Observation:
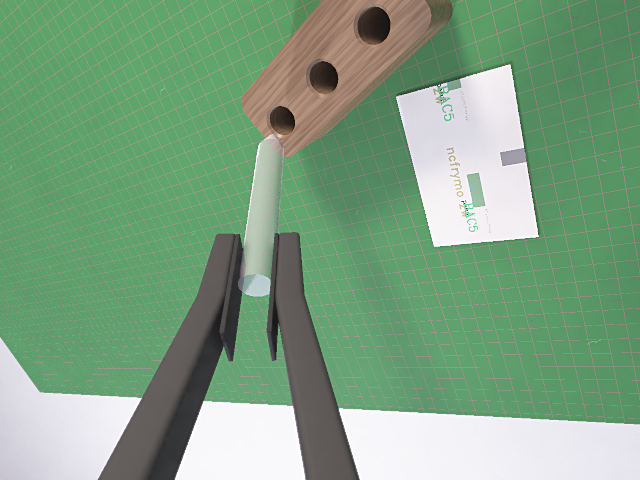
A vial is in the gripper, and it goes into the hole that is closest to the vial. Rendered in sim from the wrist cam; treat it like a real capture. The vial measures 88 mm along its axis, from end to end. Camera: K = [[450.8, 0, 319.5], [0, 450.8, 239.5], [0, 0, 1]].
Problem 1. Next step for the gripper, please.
Tilt the vial's back end 26.1° up in the image and 14.7° away from the camera, pivoting on its leading end. Shift the vial 4.4 mm up in the image and 2.3 mm towards the camera. Then slide it straight in.

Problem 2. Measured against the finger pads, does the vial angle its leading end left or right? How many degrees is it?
0.0°
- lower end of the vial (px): (272, 136)
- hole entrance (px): (281, 121)
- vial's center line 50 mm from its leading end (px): (264, 208)
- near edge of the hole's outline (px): (291, 115)
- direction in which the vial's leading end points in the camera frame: [-0.01, -0.71, 0.70]
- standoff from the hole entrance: 8.9 mm
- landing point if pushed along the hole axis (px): (281, 131)
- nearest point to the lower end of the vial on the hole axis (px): (271, 126)
